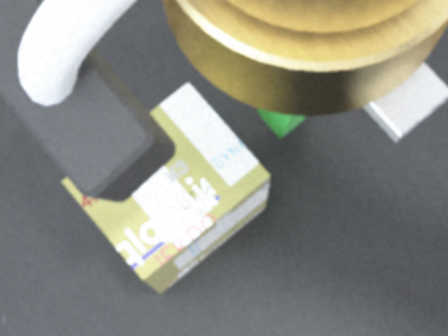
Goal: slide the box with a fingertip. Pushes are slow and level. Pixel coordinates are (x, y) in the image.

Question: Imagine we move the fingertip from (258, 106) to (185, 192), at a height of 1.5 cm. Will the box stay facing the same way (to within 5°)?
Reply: Yes
